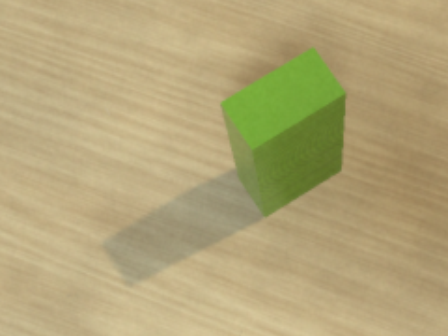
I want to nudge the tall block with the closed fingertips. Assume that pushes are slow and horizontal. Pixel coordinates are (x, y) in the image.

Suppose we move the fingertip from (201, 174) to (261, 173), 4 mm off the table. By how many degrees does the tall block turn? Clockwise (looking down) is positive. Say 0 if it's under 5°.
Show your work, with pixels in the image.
In the image, it goes mostly right.
The center of mass is at (287, 140). Projected to the push's height, it's at (289, 171).
The push's line passes through the center of mass.
Pushing right, through the center of mass, slides it with almost no turn.
Answer: 0
